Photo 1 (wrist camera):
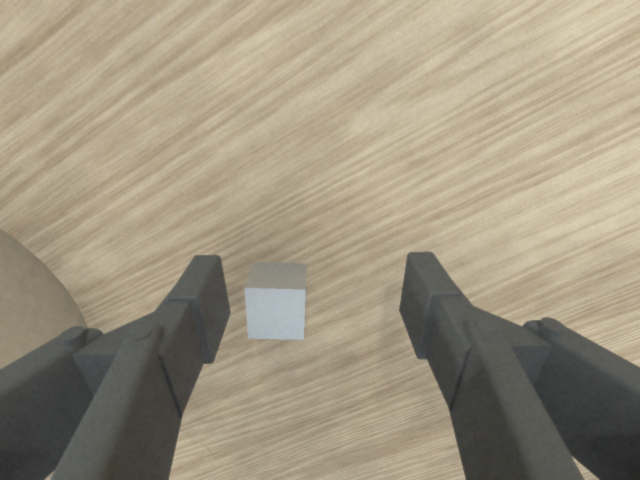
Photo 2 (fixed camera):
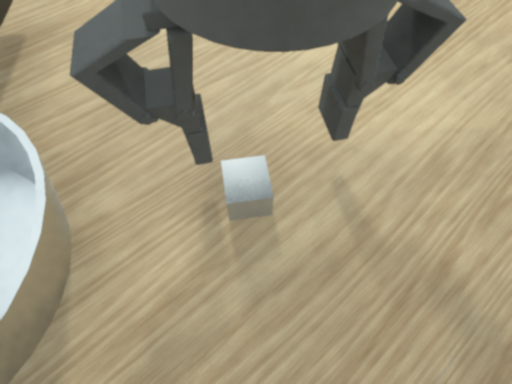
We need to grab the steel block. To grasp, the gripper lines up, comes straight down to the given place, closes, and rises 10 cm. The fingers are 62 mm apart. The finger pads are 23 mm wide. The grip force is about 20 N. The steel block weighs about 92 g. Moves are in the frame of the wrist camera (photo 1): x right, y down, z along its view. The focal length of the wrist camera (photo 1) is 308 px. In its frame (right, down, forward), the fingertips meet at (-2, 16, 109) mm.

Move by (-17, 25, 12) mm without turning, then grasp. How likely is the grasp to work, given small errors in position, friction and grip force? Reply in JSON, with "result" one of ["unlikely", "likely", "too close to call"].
{"result": "unlikely"}

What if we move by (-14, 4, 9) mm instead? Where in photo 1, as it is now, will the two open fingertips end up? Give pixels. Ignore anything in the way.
(195, 294) and (359, 291)

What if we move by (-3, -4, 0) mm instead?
(218, 275) and (394, 272)

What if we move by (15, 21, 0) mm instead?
(268, 347) and (444, 343)

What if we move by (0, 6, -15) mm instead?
(210, 314) and (416, 310)

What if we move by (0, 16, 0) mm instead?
(226, 331) and (402, 328)
